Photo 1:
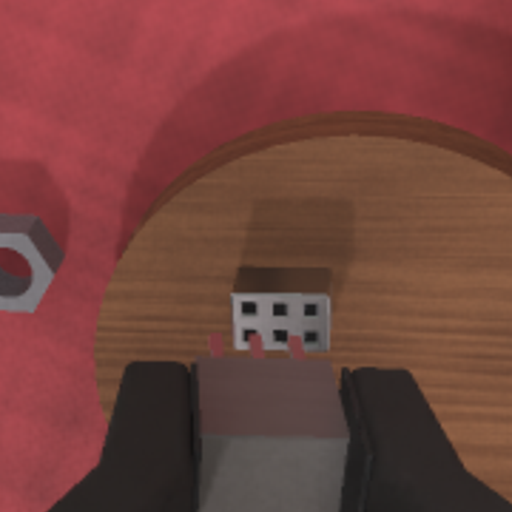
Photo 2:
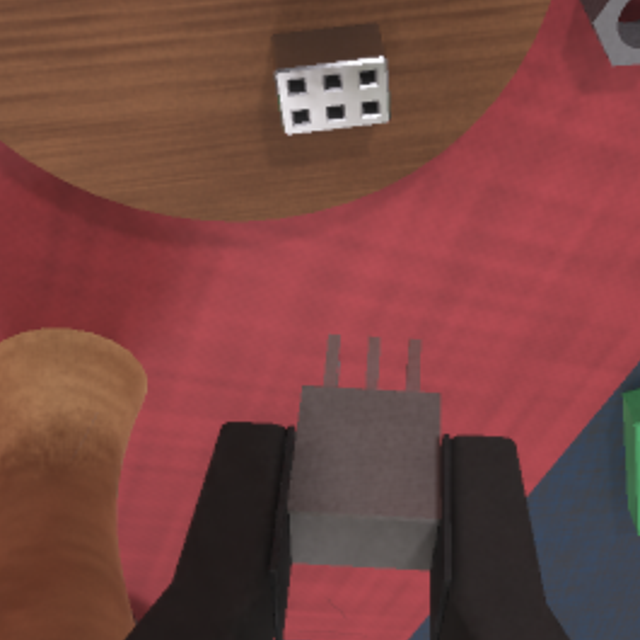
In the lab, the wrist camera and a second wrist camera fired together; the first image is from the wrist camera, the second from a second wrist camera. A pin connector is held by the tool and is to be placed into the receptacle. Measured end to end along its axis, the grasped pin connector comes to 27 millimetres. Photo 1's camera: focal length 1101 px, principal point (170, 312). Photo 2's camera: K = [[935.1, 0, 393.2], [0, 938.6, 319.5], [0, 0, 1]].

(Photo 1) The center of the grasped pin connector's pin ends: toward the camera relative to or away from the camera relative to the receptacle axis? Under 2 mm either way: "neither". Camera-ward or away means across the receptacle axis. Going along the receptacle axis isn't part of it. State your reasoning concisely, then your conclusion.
Photo 1: tip at (253, 356), receptacle at (279, 323)
Photo 2: tip at (373, 353), receptacle at (334, 98)
Let g be the gap along the axis, d the offset away from photo 1's camera, and s the offset to the right in photo 1
s ≈ -2.9 mm
In photo 1 it looks 4.7 mm out along the axis: 0.49 g + 0.87 d + 0.01 s = 4.7
In photo 2 it looks 32.1 mm out along the axis: 0.55 g - 0.81 d - 0.19 s = 32.1
Solving: g = 35.7 mm, d = -14.7 mm
So: Toward
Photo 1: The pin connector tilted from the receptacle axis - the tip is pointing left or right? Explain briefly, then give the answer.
Tip at (253, 356)
20 mm back along its center line: (265, 443)
If it were straight, that would be at (235, 445)
The difference has a component of 29.1 px right
At about 8.78 px/mm, that's 29.1 / 8.78 = 3.3 mm
Its rear end leans asin(3.3 / 20) = 9° that way, so its tip points left
So: Left
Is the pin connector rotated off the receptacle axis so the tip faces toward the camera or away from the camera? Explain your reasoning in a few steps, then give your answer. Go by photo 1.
Tip at (253, 356)
20 mm back along its center line: (265, 443)
If it were straight, that would be at (235, 445)
The difference has a component of 6.2 px toward the camera
At about 7.12 px/mm, that's 6.2 / 7.12 = 0.9 mm
Its rear end leans asin(0.9 / 20) = 3° that way, so its tip points away from the camera
So: Away
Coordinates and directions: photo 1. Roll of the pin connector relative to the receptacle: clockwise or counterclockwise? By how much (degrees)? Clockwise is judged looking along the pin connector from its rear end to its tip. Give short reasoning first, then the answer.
Across its tip, its midline runs from (208, 354) to (298, 357)
Matched to the receptacle, that would run from (208, 358) to (298, 353)
So it's rolled about 6° clockwise
So: Clockwise, 6°
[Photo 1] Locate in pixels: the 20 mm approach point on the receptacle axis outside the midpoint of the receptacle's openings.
(268, 389)
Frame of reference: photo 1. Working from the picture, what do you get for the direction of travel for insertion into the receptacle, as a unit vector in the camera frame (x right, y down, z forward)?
[0.17, -0.48, 0.86]
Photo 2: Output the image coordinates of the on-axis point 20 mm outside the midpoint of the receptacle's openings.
(349, 185)
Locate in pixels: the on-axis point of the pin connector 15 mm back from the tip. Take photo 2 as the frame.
(367, 450)
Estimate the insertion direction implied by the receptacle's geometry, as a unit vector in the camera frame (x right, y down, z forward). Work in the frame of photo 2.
[-0.14, -0.72, 0.68]
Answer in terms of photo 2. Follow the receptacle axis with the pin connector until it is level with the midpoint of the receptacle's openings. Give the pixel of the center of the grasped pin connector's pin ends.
(344, 182)
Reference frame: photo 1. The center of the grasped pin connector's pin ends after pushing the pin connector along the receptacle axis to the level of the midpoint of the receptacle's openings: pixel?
(276, 240)
